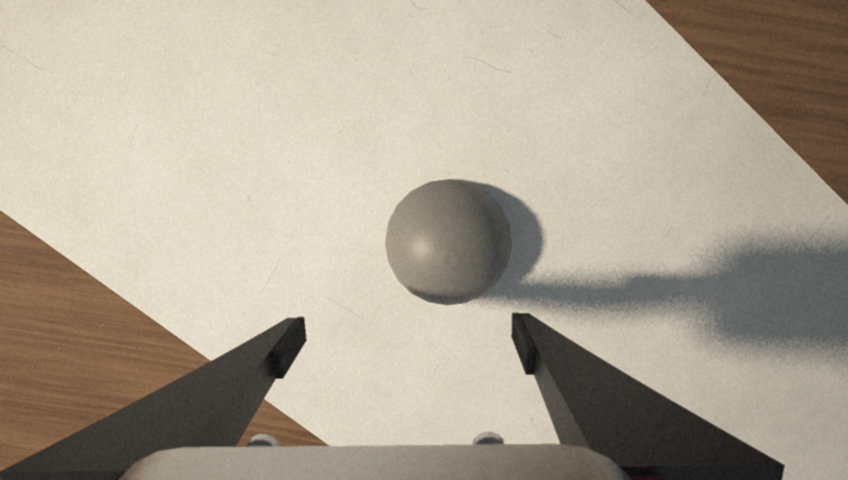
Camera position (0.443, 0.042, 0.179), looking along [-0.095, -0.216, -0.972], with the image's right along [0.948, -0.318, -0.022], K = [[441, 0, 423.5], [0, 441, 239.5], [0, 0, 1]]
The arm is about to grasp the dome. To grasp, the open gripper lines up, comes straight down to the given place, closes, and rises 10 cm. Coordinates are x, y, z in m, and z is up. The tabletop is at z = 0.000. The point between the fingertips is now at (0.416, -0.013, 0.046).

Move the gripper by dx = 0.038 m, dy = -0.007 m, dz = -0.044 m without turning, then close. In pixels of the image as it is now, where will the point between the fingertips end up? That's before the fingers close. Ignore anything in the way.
(504, 271)

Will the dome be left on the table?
Yes

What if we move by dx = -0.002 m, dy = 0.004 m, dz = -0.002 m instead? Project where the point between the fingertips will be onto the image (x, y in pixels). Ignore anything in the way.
(399, 314)

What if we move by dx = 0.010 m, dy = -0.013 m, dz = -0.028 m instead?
(448, 317)

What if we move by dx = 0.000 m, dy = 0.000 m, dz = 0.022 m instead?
(403, 359)

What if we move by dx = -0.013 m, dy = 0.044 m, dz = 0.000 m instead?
(322, 213)
